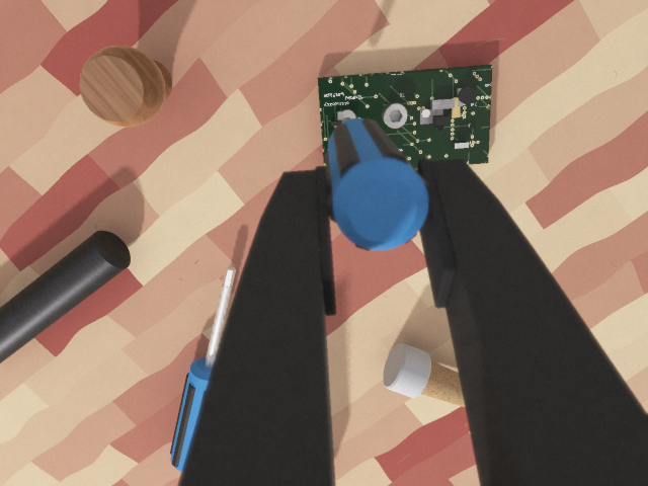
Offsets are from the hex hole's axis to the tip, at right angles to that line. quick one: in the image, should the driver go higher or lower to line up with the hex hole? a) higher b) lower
a
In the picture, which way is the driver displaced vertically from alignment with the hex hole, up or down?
Down
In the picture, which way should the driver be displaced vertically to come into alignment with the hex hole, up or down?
Up
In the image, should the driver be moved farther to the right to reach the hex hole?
Yes
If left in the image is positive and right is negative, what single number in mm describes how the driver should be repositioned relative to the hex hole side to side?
-22.7 mm
